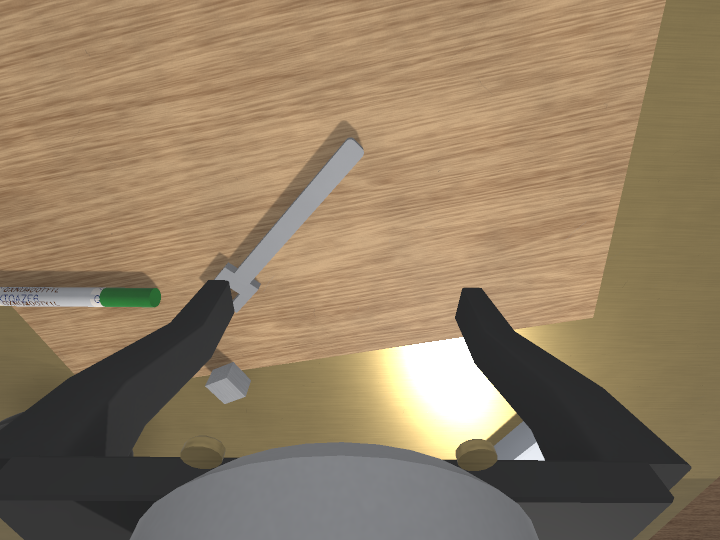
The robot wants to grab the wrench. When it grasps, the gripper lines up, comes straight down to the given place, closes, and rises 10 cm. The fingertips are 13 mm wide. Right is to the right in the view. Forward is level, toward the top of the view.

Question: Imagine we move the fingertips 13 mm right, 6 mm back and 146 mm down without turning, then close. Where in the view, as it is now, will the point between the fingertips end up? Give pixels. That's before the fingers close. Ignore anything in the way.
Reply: (368, 186)

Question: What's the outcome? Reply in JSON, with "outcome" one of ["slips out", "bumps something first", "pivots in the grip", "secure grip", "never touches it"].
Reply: {"outcome": "bumps something first"}
